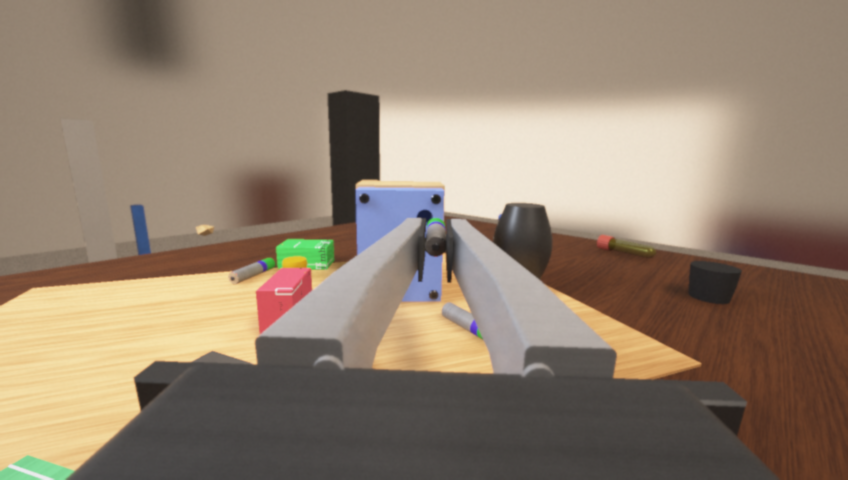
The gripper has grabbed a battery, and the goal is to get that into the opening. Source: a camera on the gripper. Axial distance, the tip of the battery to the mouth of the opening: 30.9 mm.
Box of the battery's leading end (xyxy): [427, 218, 444, 234]

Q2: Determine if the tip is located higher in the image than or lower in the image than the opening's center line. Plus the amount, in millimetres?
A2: Higher, 0.1 mm

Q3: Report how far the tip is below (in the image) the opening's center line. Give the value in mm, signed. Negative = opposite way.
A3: -0.1
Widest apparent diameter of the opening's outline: 17 px
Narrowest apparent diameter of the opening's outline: 16 px

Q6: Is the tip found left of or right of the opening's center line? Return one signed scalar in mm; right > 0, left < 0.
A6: 5.1

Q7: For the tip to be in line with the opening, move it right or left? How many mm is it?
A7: Left, 5.1 mm
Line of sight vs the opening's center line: 10°
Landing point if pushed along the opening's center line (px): x=432, y=217
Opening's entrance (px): x=424, y=217

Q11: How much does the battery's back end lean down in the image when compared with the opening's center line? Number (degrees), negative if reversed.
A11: 1
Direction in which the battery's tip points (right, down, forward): [0.04, -0.25, 0.97]
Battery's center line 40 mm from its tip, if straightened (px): x=442, y=242
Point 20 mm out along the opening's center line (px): x=426, y=223
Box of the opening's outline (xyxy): [416, 209, 433, 225]
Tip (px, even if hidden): x=436, y=226
